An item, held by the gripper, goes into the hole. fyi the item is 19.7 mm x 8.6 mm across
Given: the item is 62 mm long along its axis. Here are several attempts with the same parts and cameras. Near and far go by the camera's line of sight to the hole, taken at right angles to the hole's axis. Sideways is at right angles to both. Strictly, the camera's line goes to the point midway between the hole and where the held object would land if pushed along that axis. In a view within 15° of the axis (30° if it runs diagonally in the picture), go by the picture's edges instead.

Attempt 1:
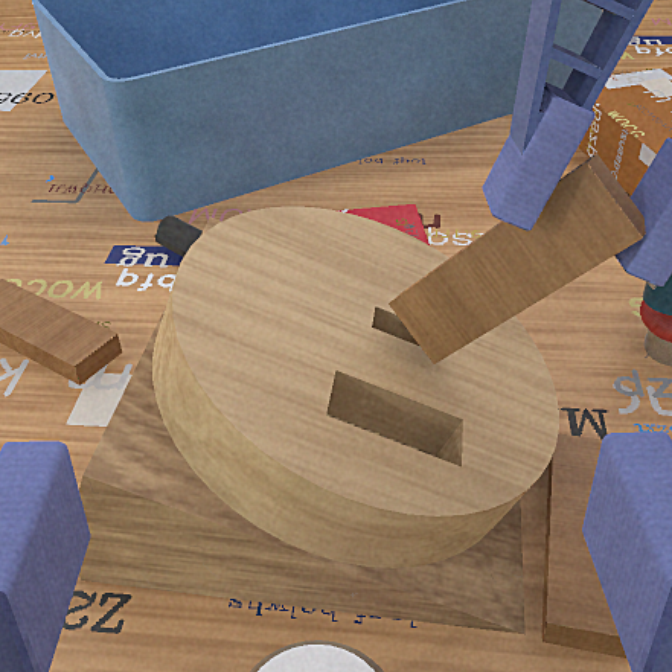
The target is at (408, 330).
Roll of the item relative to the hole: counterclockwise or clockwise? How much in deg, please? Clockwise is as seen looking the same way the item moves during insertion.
24° clockwise

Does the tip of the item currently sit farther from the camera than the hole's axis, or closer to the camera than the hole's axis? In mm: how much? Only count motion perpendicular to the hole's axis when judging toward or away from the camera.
5.3 mm closer

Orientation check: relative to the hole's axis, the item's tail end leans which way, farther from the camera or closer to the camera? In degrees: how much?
1° closer

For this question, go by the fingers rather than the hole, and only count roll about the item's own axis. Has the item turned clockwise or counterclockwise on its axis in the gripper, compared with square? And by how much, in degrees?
26° clockwise

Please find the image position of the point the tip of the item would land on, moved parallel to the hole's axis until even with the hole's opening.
(407, 344)

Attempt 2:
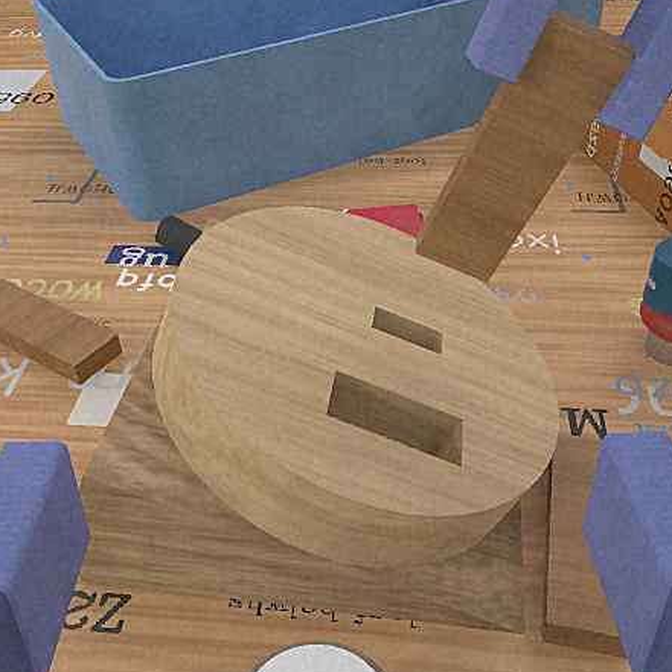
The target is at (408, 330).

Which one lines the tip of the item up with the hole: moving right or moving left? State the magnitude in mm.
0.0 mm

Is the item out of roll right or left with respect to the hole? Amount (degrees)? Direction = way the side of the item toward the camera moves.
0°

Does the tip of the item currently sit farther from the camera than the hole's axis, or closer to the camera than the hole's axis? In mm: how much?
0.0 mm

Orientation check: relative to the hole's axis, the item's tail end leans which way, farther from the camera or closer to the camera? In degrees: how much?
0°

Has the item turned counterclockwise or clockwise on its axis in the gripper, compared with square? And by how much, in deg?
0°

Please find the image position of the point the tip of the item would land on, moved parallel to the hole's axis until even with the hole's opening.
(408, 330)

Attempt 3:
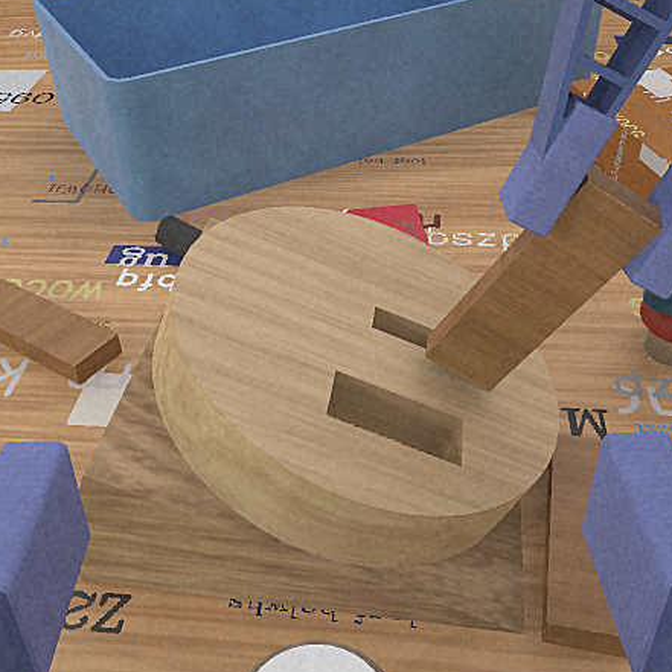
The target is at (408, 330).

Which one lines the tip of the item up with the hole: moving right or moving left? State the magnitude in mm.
16.0 mm left

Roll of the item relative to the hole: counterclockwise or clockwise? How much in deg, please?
3° clockwise

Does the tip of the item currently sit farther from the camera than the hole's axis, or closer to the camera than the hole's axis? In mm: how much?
5.8 mm closer

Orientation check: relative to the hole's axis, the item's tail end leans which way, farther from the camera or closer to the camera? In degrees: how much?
0°

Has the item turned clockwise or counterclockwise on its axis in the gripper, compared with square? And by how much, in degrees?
0°

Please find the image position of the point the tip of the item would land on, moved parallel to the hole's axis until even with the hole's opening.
(451, 373)

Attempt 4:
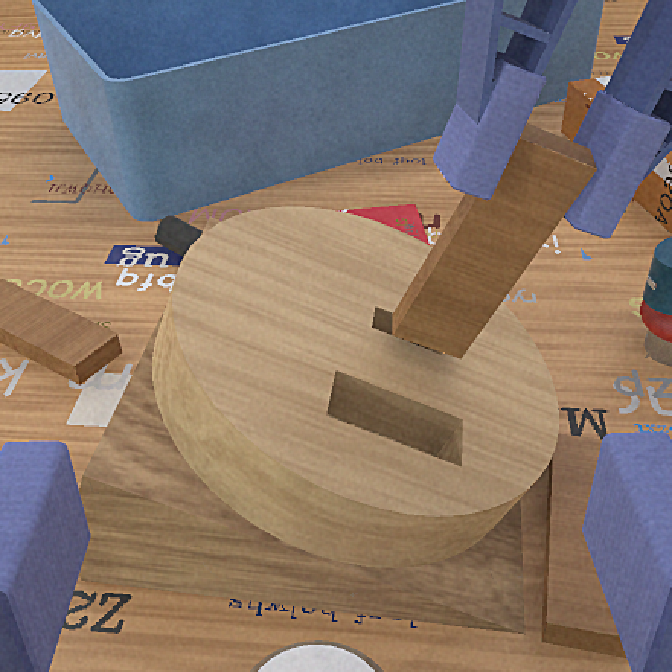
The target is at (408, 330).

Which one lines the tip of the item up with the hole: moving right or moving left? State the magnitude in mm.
5.1 mm left

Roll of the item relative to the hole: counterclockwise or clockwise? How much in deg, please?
5° counterclockwise

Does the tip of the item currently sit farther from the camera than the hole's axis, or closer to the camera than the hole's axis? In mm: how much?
4.3 mm closer

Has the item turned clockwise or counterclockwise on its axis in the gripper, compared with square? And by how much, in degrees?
5° clockwise

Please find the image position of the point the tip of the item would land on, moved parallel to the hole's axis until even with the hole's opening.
(419, 348)

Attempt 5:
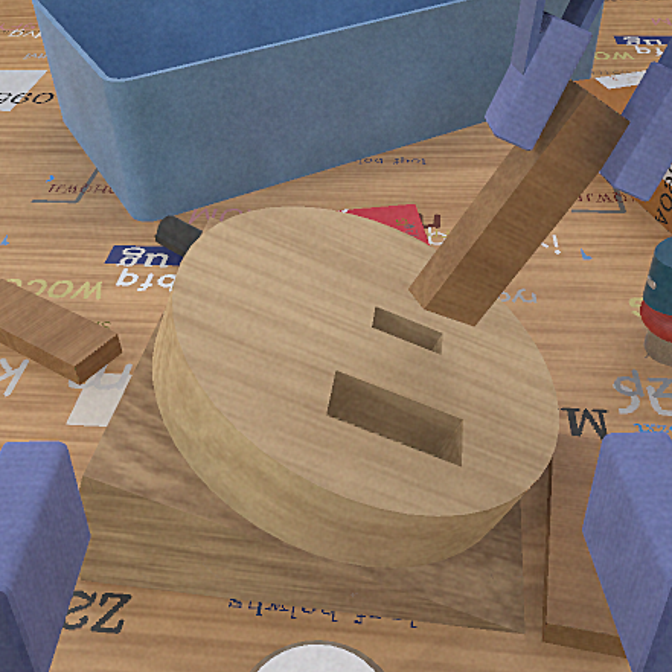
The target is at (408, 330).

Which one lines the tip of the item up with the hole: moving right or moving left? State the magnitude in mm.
4.5 mm left

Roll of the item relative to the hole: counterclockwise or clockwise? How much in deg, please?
30° counterclockwise

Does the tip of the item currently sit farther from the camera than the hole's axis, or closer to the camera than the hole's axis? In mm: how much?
2.6 mm closer

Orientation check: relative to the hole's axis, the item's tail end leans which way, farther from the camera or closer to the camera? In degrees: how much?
18° farther

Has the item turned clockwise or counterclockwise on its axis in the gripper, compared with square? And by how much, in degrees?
31° counterclockwise

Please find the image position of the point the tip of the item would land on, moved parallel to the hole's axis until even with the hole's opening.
(419, 343)

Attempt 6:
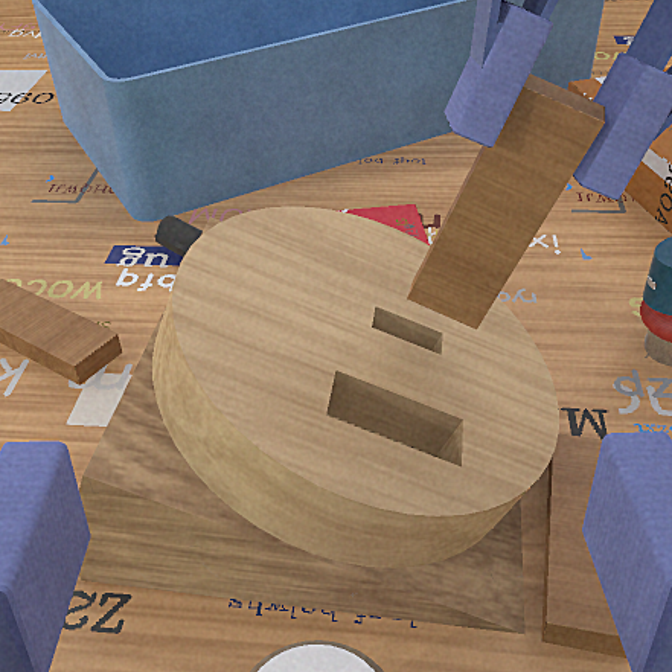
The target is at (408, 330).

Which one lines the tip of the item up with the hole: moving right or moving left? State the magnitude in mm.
4.6 mm left

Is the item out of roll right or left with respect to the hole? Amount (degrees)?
7° left

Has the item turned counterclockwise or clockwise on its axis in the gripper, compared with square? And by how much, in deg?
8° clockwise

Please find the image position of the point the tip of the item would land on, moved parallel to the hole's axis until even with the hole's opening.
(423, 338)
